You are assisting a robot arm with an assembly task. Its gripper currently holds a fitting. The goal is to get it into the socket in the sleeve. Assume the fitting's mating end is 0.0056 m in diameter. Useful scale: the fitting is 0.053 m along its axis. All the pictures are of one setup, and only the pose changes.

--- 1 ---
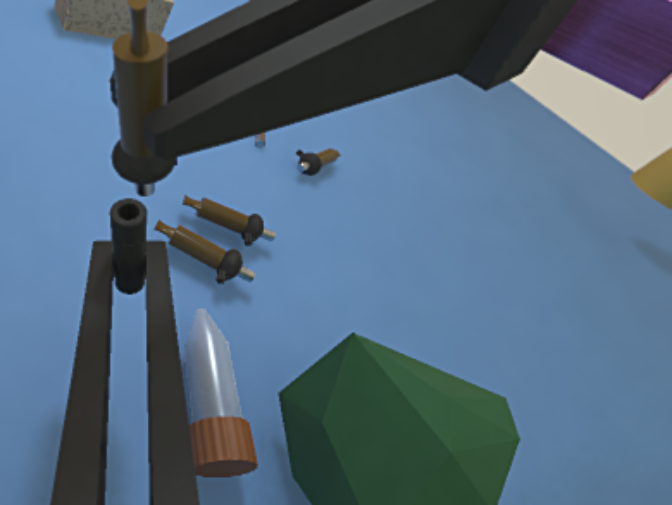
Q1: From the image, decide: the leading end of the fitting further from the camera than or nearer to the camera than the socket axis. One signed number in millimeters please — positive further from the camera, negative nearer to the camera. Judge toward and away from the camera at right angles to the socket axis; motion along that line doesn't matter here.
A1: 2.3
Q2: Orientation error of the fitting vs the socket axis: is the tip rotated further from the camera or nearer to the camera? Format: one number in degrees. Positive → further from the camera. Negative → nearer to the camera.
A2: 2
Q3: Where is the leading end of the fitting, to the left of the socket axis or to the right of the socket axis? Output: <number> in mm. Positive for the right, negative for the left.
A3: 4.6
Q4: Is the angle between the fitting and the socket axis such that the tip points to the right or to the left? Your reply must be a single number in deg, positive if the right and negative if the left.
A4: 2
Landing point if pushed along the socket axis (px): (144, 205)
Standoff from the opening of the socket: 6.8 mm

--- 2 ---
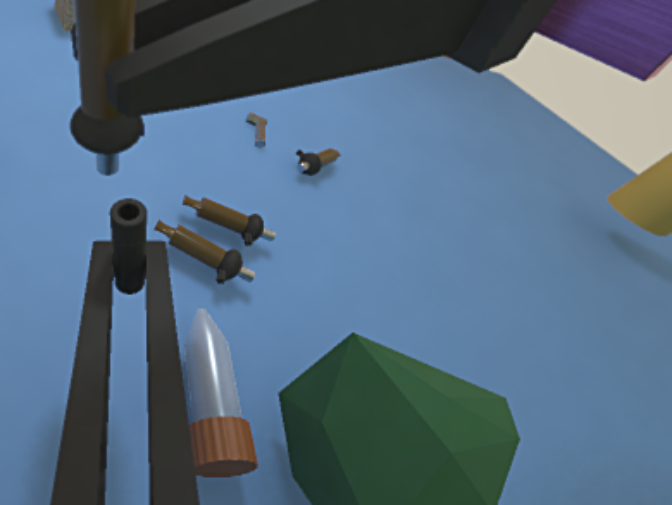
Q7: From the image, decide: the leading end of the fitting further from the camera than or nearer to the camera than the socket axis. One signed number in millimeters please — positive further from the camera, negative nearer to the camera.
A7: -2.6
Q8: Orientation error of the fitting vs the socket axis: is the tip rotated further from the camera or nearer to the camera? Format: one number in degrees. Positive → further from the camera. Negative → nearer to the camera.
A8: -4
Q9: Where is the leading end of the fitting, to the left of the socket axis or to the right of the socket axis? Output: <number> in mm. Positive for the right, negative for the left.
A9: -4.9
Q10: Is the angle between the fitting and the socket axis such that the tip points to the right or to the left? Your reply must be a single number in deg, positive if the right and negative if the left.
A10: -2
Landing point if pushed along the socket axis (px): (111, 219)
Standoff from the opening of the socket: 19.8 mm

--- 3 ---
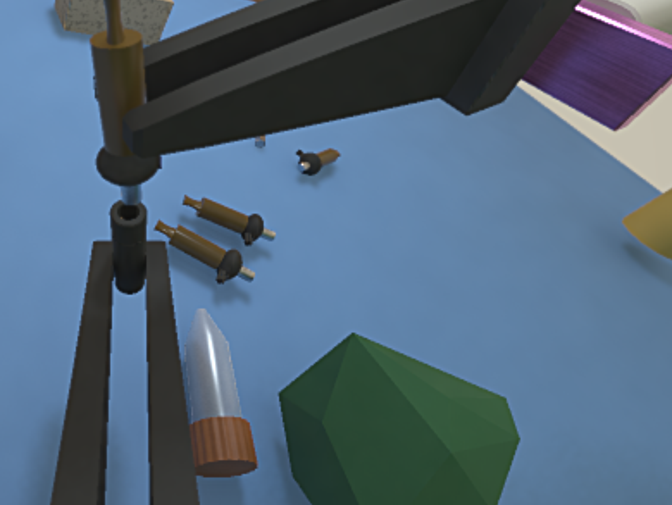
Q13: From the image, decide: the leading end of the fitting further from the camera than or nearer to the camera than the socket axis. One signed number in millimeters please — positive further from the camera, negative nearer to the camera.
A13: -0.6
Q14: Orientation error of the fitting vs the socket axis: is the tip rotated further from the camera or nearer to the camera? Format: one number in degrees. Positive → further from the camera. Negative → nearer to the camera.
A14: -8
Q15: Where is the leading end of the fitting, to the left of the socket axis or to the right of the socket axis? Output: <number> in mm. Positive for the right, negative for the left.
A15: 1.0
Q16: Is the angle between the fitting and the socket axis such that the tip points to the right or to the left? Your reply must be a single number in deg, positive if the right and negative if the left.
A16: 4
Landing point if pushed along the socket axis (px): (132, 213)
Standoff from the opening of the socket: 6.0 mm

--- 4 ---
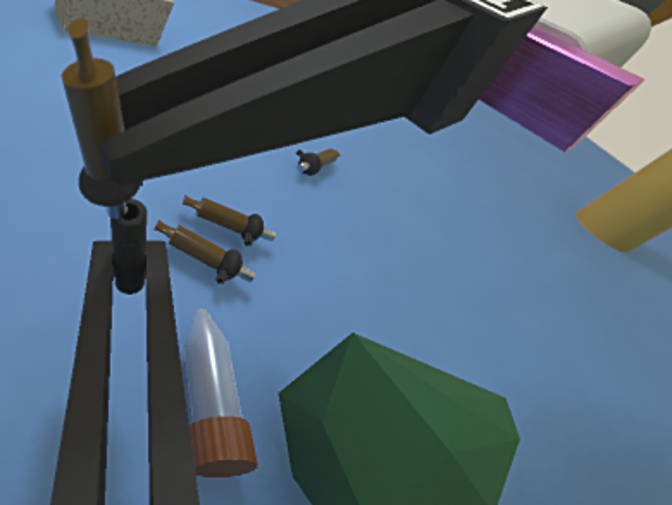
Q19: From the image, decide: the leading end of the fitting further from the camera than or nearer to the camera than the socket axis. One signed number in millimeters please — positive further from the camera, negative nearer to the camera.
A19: -1.4
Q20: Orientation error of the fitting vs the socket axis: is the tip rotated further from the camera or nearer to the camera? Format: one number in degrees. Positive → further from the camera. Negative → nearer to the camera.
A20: -1
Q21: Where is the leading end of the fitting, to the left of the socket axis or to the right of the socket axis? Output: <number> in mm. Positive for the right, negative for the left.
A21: -3.3
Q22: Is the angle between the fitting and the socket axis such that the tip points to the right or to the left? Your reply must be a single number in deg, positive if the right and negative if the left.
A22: 6
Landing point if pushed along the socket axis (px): (116, 215)
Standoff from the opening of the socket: 2.0 mm

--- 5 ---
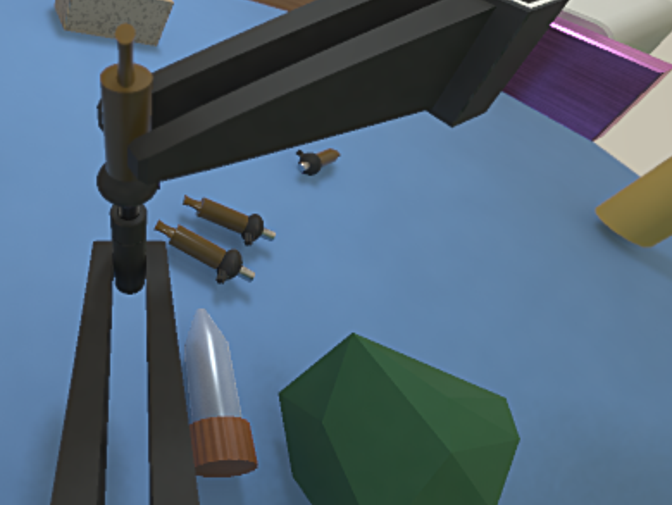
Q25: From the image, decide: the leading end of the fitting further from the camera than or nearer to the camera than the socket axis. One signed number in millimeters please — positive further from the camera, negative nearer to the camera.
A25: -0.1
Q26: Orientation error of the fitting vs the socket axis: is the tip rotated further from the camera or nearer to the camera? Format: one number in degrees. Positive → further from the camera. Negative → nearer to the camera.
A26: 0
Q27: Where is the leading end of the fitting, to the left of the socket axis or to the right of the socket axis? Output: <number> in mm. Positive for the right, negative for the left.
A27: 0.0
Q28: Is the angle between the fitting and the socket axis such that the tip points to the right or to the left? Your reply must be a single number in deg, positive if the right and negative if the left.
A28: 0
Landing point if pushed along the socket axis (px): (128, 211)
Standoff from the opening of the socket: 0.1 mm

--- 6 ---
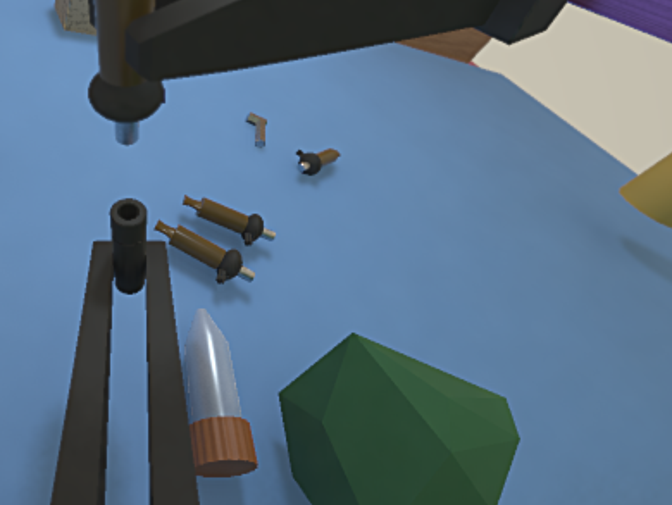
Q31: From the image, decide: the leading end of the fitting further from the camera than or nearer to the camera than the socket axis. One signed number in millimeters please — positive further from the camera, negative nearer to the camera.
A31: 0.0
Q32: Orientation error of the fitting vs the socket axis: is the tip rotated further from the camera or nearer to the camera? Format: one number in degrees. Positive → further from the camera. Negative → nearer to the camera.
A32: 0
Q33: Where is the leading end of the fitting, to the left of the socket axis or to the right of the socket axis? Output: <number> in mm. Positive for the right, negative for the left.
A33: 0.0
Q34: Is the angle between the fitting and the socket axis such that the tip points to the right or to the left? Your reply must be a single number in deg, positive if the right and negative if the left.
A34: 0
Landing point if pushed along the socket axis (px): (128, 211)
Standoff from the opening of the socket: 27.0 mm

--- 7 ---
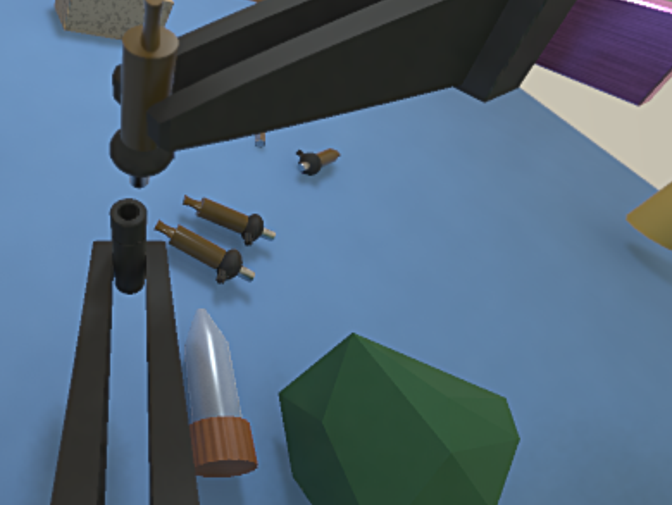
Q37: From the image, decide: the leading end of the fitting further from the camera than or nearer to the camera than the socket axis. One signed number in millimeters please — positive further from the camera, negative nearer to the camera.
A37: 4.2
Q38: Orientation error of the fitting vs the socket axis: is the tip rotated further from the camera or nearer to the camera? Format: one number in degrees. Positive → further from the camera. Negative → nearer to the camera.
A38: 5
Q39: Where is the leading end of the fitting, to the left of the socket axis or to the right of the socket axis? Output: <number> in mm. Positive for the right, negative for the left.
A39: 3.0
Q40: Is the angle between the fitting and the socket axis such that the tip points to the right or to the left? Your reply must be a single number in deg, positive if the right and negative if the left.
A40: -2
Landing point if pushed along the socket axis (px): (138, 200)
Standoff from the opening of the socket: 8.0 mm

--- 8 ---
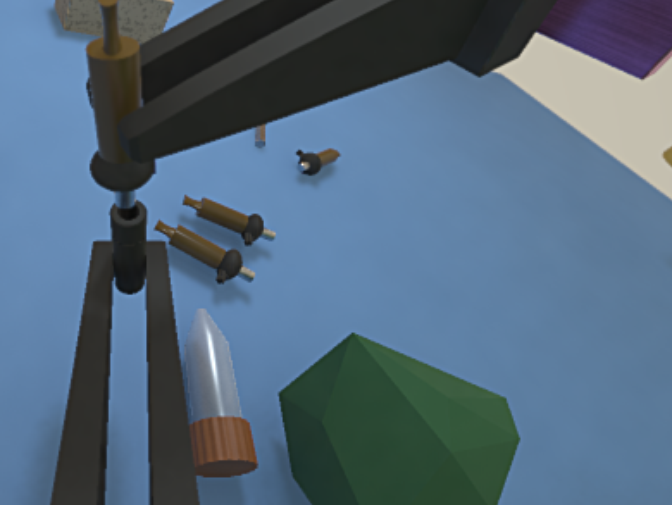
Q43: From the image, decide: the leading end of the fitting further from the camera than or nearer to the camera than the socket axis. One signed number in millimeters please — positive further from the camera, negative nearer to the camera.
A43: -1.2
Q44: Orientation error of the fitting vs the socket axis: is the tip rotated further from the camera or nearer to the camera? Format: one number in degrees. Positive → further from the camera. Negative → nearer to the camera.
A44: -5
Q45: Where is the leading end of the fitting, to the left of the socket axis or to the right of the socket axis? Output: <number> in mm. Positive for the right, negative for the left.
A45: -0.8
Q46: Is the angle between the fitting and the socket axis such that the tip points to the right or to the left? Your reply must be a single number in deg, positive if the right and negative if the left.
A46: 2
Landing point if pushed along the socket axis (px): (125, 214)
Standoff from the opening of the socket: 5.5 mm
